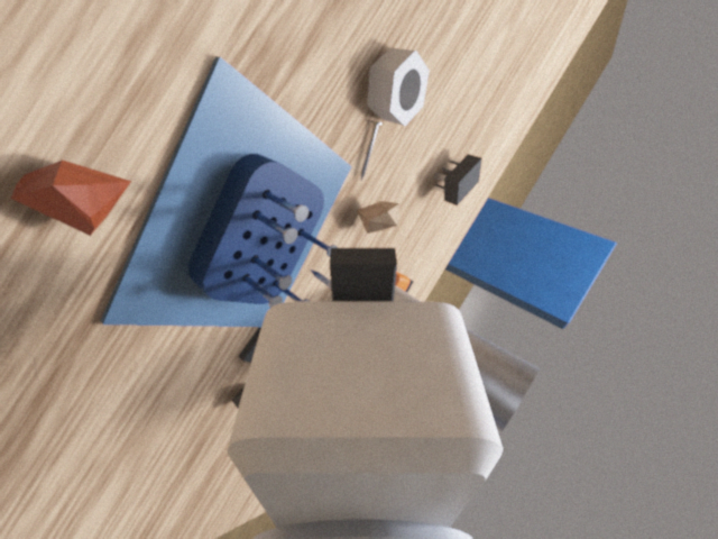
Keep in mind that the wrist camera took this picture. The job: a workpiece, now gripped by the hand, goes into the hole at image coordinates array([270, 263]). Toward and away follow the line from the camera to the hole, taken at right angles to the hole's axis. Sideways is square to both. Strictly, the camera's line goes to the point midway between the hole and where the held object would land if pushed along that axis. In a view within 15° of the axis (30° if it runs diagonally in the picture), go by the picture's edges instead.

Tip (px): [310, 269]
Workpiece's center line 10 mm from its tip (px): [325, 280]
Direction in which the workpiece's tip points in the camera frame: [-0.74, -0.47, 0.48]
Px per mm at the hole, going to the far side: 1.5

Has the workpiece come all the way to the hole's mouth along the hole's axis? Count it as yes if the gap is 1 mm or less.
No
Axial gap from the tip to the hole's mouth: 25.4 mm
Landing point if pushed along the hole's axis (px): [275, 246]

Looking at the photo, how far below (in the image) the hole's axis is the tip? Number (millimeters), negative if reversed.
-8.0

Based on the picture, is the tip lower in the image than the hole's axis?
No
